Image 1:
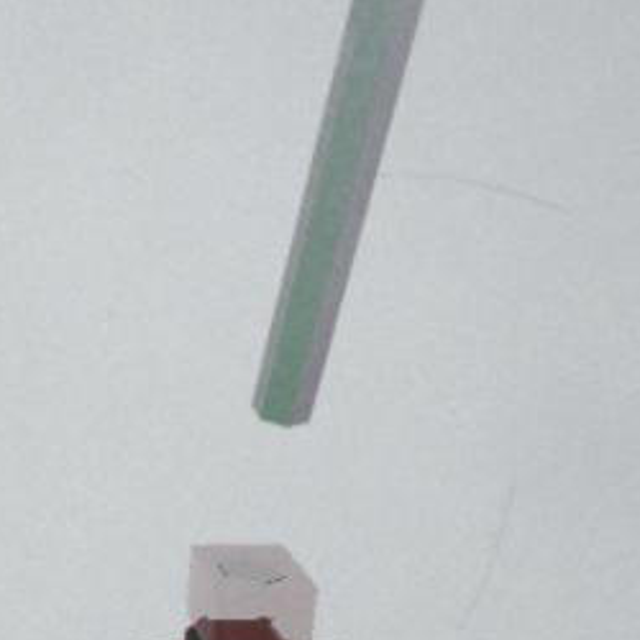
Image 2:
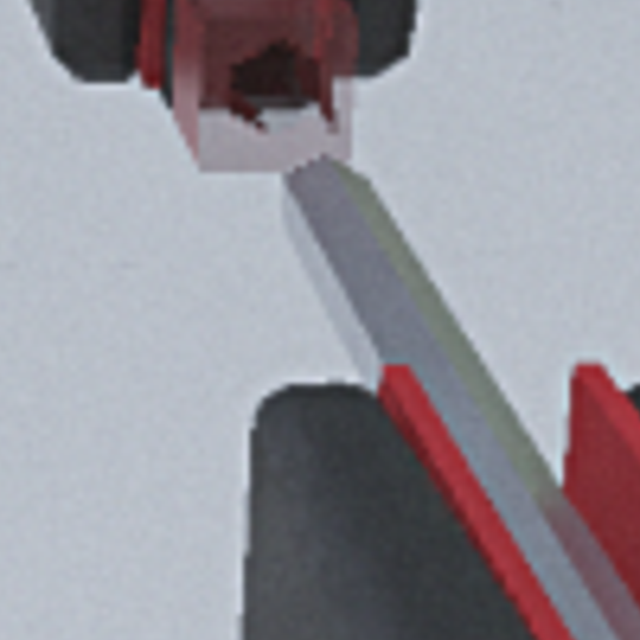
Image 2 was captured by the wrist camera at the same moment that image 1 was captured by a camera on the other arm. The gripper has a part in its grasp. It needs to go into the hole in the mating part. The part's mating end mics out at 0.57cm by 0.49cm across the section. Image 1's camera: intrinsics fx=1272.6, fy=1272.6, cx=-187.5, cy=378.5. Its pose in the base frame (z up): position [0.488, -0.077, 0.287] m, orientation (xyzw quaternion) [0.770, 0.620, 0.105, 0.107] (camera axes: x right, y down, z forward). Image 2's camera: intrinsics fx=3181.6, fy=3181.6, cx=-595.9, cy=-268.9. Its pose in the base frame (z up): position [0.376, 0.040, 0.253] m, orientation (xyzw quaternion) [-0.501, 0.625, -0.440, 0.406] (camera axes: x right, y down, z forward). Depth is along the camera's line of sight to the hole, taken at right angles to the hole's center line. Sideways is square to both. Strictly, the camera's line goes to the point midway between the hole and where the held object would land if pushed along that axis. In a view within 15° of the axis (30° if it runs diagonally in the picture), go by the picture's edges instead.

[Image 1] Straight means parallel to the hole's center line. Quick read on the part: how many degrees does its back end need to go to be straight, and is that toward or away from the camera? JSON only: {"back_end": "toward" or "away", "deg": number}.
{"back_end": "away", "deg": 5.8}

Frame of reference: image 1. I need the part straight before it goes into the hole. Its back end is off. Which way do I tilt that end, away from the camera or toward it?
Away from the camera.

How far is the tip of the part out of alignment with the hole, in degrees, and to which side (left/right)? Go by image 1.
7.9 degrees, left

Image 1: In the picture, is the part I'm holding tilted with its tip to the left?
Yes
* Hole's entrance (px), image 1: (252, 566)
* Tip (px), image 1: (279, 417)
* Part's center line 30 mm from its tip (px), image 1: (357, 115)
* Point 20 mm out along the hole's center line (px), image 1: (268, 380)
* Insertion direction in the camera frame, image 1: [0.02, 0.95, 0.30]
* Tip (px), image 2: (323, 198)
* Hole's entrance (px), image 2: (277, 94)
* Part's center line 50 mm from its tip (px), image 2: (512, 531)
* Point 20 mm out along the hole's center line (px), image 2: (361, 229)
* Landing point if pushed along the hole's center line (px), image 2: (257, 90)
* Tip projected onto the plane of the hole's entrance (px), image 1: (265, 567)

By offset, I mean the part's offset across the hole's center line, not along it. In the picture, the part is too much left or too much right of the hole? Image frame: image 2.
Too much left

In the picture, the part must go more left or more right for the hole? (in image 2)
More right
